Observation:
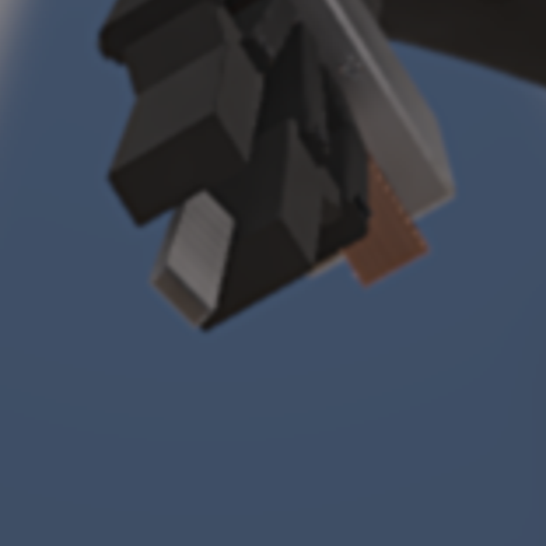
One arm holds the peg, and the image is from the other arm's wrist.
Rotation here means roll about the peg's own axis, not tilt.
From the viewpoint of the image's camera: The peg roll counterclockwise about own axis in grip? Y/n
Yes
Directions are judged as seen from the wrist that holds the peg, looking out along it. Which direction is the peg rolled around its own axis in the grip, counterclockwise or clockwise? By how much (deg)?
13.6° clockwise
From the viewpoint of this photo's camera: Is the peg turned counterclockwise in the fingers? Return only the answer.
Yes
